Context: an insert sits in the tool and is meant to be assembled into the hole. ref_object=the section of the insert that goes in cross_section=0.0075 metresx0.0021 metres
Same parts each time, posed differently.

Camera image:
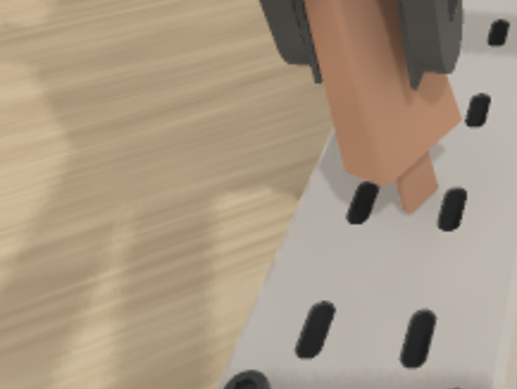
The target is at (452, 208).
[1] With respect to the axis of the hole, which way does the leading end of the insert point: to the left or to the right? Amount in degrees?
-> right, 4 degrees

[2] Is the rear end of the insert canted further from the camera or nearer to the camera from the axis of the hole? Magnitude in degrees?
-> further, 8 degrees

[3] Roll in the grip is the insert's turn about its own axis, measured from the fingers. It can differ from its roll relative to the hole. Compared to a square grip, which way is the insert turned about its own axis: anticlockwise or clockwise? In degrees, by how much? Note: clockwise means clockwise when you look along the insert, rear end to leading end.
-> clockwise, 27 degrees

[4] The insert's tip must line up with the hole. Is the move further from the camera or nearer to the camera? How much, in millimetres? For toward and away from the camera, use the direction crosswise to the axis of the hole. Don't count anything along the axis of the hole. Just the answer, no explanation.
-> nearer, 3 mm

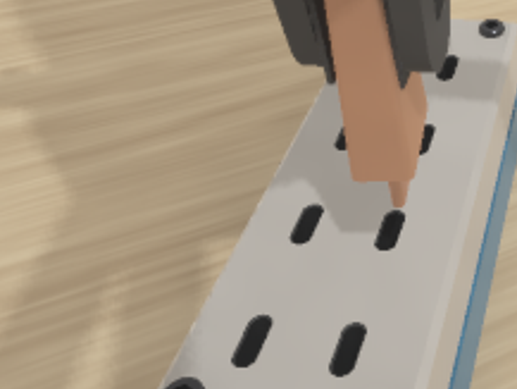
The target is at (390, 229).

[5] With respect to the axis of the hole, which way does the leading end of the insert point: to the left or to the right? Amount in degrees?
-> 0 degrees

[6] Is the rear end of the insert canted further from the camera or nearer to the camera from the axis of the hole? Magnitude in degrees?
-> 0 degrees

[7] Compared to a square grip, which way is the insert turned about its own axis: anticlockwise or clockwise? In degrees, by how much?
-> anticlockwise, 6 degrees

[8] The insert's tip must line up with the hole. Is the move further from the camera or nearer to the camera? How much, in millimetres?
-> further, 1 mm
